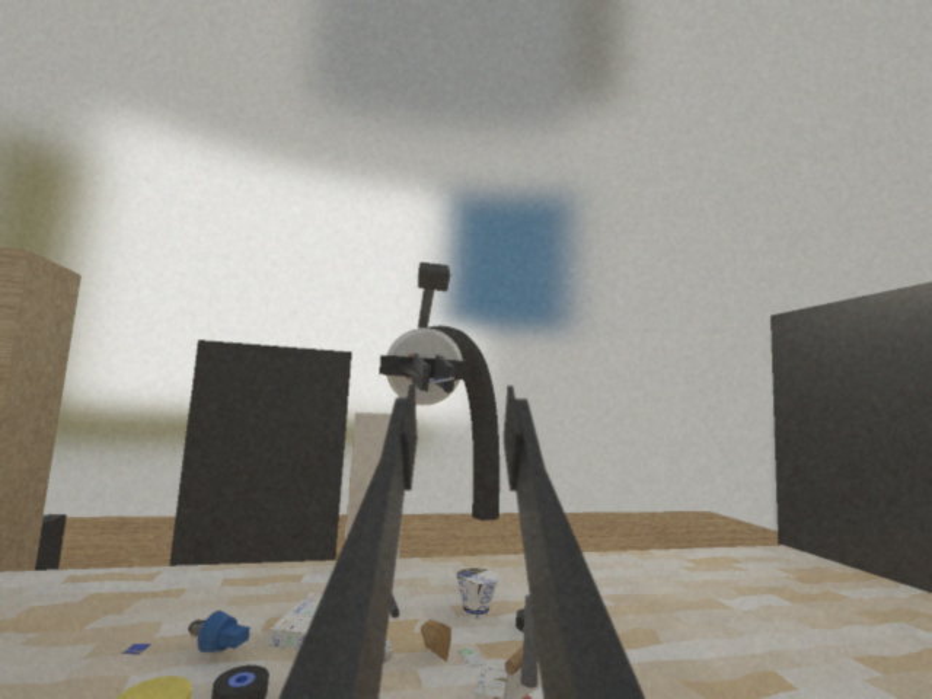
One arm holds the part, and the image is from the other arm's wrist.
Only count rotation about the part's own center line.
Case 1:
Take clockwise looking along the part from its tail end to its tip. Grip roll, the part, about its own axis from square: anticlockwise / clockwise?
clockwise
